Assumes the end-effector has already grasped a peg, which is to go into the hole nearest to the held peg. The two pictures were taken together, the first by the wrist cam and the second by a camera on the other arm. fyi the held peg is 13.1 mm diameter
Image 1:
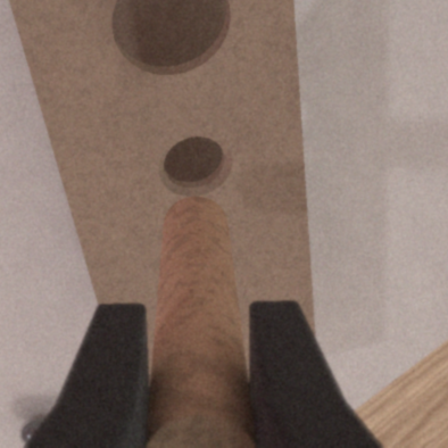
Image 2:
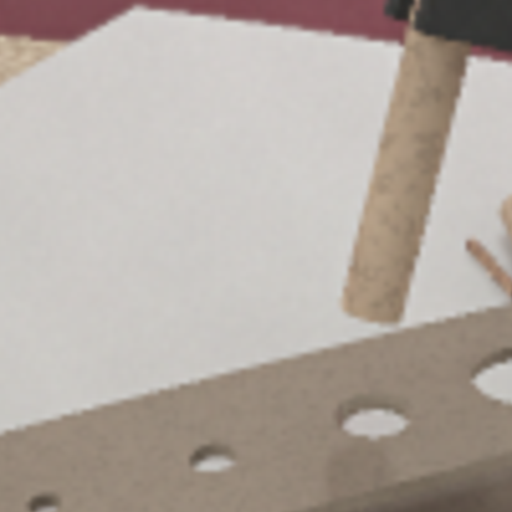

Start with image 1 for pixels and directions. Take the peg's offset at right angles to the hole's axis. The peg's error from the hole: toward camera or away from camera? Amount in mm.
Toward camera, 2 mm.
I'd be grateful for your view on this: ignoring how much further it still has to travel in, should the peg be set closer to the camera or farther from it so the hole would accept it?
farther
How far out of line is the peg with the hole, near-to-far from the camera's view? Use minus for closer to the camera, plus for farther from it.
-2 mm
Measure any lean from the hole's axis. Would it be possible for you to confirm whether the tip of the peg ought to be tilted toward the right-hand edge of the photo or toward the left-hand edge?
It ought to be tilted toward the left-hand edge.
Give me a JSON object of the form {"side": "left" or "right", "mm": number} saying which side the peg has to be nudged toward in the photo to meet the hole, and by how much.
{"side": "right", "mm": 4}
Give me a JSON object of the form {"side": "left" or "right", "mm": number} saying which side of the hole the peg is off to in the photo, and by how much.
{"side": "left", "mm": 4}
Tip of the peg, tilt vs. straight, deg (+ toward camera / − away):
-20°
